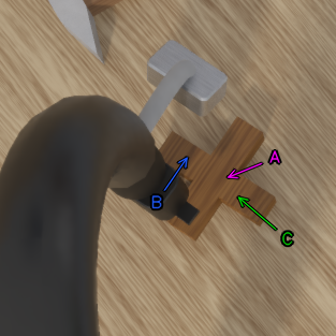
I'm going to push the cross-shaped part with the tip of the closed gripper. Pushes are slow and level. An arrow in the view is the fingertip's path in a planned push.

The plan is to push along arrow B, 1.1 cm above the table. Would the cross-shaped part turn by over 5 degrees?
Yes.
